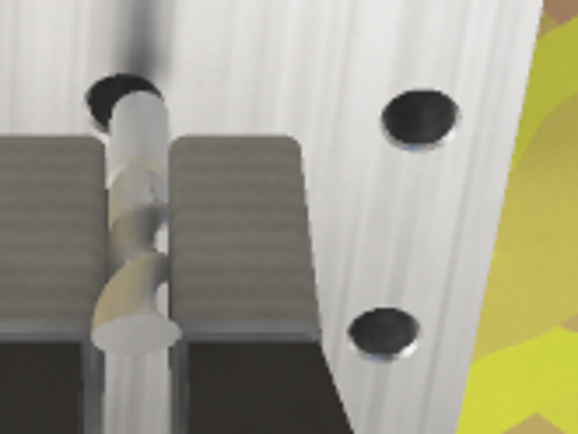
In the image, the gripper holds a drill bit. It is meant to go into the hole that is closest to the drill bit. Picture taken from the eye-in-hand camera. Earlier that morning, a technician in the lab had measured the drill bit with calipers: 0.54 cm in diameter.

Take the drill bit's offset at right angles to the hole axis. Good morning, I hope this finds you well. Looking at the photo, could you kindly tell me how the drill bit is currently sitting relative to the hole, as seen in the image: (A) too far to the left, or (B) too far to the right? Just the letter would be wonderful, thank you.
B
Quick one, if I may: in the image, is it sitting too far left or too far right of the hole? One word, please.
right
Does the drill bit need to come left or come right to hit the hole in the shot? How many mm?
Left, 1.6 mm
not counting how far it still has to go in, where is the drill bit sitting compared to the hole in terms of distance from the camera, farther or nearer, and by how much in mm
nearer, 1.2 mm
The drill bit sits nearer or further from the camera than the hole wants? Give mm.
Nearer, 1.2 mm.
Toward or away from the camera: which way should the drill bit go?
Away from the camera
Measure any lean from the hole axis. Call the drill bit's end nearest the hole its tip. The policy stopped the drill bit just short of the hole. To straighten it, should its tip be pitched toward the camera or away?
Its tip should be pitched toward the camera.
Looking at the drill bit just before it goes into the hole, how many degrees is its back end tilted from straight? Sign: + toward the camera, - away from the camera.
+27.8°
